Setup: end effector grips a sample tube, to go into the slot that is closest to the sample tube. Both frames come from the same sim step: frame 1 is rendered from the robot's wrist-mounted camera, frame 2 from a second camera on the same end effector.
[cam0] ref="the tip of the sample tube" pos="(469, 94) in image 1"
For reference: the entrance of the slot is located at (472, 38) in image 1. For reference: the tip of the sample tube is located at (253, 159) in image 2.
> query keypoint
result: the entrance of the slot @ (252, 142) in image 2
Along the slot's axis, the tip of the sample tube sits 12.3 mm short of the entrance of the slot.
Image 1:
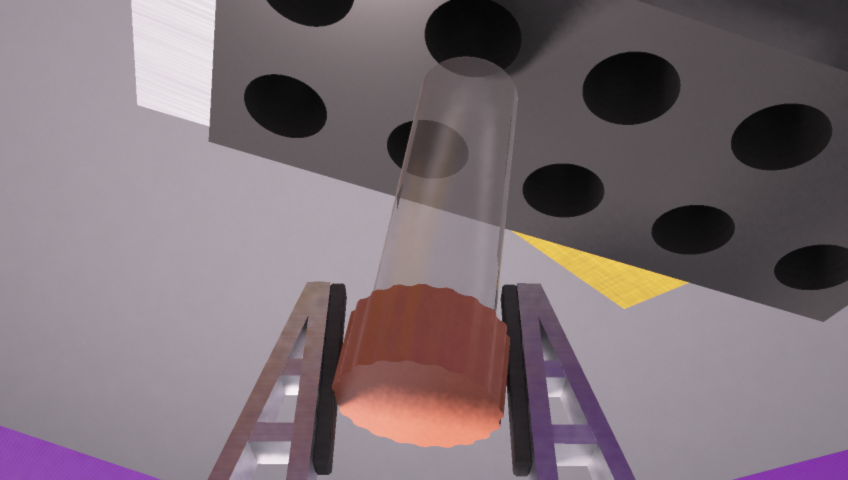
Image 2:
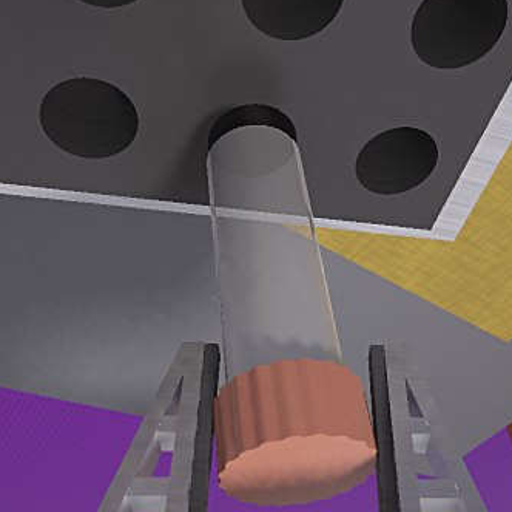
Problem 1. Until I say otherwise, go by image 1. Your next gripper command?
Tilt the sample tube's back end 3.1 degrees further from the camera, pivoting on its tip. Shift the sample tube 1.3 mm to the left and 4.6 mm nearer to the camera. Then guide it straight in.
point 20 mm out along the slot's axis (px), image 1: (461, 102)
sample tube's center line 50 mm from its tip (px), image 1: (437, 284)
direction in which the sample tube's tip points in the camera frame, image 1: [0.14, -0.75, 0.64]
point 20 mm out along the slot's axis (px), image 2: (262, 199)
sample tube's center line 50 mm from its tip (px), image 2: (281, 351)
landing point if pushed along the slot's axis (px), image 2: (248, 125)
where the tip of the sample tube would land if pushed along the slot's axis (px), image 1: (475, 56)
